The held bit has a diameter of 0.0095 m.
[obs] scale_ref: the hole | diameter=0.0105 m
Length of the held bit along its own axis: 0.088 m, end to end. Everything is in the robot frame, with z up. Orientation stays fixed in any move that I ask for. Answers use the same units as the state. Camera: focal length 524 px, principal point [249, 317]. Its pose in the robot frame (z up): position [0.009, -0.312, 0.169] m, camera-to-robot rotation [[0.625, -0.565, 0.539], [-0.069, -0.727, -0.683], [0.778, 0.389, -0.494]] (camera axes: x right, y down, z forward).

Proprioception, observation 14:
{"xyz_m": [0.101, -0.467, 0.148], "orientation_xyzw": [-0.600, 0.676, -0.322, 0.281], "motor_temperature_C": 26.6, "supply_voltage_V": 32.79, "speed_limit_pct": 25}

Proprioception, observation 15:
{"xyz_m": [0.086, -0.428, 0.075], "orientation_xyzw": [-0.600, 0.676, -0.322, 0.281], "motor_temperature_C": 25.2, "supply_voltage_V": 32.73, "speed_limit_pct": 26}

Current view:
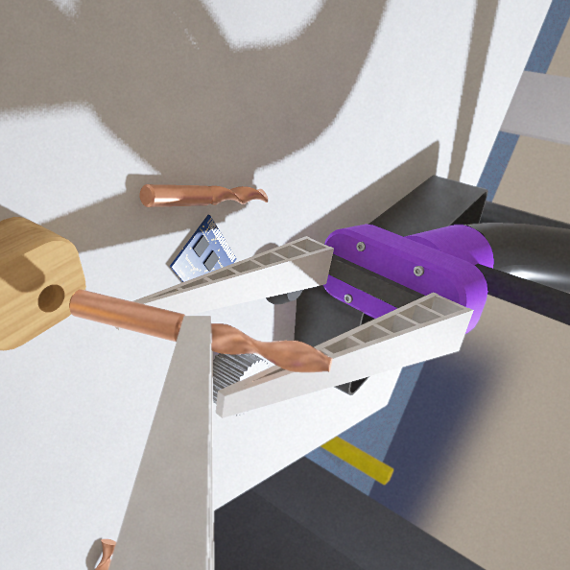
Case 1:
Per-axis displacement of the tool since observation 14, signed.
[-0.015, 0.039, -0.073]
